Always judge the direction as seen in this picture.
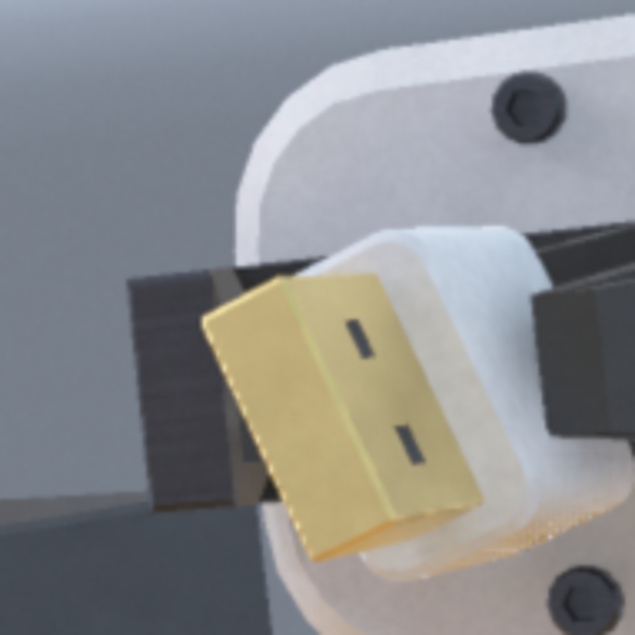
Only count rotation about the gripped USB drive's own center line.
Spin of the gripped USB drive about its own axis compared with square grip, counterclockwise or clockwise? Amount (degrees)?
20° counterclockwise
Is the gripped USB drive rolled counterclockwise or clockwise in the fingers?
counterclockwise
